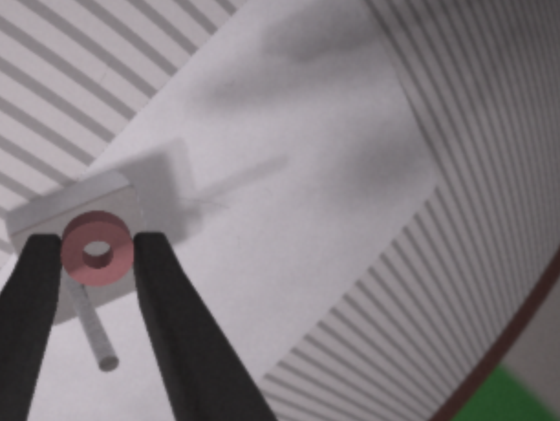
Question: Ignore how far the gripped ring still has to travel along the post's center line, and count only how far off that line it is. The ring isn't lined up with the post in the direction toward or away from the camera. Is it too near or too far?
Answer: Too near
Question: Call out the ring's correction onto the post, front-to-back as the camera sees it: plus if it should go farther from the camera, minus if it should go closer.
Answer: +48.9 mm
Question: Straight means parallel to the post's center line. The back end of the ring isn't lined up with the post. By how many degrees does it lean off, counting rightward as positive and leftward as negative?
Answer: -11°
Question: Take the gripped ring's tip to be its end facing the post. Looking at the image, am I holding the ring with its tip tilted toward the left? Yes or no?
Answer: No
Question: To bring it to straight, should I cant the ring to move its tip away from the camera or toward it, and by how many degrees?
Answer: Tip toward the camera, 5°
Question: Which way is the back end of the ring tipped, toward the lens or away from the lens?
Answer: Toward the lens
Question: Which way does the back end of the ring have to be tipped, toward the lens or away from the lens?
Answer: Away from the lens
